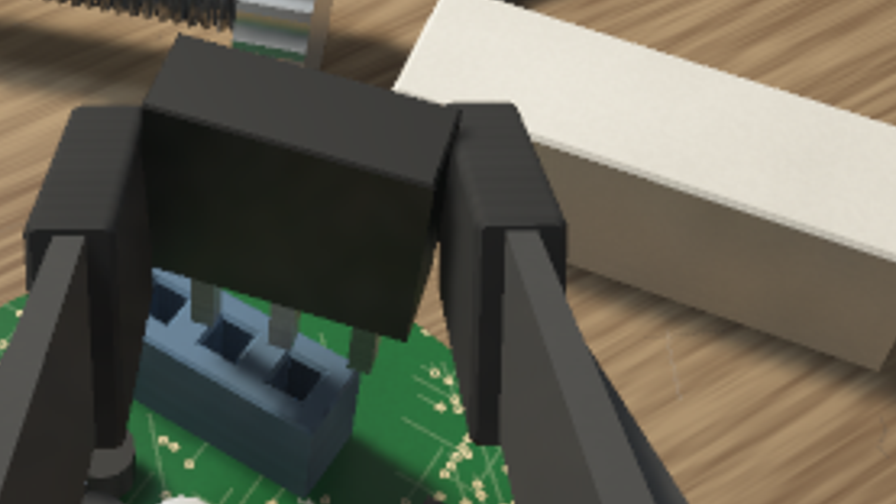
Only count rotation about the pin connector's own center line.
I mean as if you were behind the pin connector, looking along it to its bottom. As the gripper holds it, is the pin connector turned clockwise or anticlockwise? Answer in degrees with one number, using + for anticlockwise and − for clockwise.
-18
